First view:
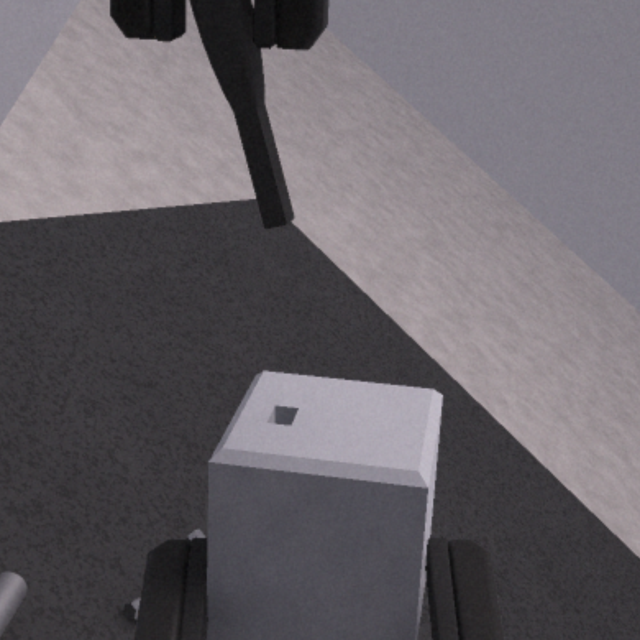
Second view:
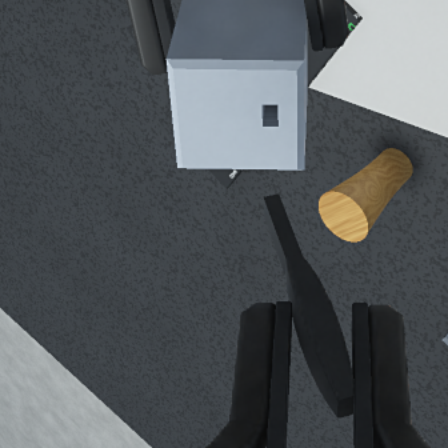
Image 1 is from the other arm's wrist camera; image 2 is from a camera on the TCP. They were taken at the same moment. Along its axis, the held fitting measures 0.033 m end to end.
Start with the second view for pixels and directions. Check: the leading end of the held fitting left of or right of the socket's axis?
right
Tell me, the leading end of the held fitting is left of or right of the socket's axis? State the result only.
right
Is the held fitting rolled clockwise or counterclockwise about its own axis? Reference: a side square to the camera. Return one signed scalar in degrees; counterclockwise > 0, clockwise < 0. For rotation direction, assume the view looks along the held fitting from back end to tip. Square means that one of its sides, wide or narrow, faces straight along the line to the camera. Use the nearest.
-13.0
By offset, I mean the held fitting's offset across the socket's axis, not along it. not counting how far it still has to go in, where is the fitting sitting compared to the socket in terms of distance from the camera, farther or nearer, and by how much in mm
farther, 0.9 mm
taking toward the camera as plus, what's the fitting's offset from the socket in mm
-0.9 mm
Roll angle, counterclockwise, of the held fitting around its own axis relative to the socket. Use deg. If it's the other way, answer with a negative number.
0.0
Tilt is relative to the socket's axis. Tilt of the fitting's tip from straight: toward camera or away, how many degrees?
Toward, 5.5°
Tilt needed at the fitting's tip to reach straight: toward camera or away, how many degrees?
Away, 5.5°
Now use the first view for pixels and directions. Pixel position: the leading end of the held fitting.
[280, 224]
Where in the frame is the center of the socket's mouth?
[283, 415]
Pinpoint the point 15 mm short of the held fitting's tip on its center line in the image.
[239, 70]
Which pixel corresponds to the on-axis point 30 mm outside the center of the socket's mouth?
[294, 120]
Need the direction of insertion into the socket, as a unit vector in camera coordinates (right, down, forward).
[-0.05, 0.94, 0.34]
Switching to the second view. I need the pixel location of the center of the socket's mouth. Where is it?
[270, 115]
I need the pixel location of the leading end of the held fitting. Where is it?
[271, 204]
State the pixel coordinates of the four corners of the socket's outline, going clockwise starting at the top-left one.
[261, 104], [278, 104], [278, 126], [262, 126]
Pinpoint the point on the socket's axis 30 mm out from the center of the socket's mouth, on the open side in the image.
[257, 251]
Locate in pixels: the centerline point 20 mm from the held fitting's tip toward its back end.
[313, 319]
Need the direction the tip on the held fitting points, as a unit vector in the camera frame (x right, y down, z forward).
[-0.30, -0.65, 0.70]
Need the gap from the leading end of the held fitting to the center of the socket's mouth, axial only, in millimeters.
19.7
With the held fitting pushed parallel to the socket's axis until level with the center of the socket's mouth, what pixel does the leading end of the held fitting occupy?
[277, 121]
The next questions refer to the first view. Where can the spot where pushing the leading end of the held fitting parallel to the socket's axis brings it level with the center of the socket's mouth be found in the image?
[273, 410]
